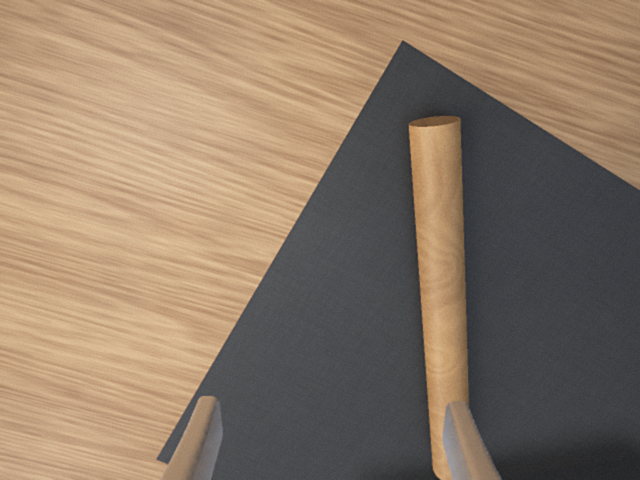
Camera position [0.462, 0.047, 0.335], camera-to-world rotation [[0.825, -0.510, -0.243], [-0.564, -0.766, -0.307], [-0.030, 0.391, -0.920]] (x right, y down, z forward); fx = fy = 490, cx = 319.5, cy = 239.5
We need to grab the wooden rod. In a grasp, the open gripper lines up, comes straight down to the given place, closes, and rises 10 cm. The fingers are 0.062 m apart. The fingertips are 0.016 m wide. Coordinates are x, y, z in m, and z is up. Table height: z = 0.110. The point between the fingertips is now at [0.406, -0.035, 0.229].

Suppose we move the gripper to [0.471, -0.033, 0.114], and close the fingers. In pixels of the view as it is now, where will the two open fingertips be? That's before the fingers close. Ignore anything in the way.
[381, 173] and [517, 174]

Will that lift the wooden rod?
Yes

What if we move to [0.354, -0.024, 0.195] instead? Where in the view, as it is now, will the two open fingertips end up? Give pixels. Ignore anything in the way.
[110, 390] and [281, 393]

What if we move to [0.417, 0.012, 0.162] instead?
[203, 191] and [371, 193]

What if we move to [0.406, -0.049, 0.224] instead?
[253, 436] and [463, 440]

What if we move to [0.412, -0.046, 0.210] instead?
[271, 389] and [467, 392]
